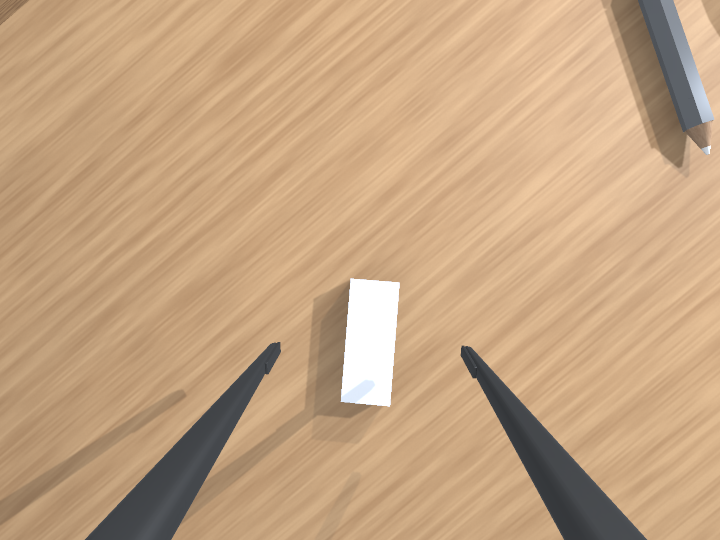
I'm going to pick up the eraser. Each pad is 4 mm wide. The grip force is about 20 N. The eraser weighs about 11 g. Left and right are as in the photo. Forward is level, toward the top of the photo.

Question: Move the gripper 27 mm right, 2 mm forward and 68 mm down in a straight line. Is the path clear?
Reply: No
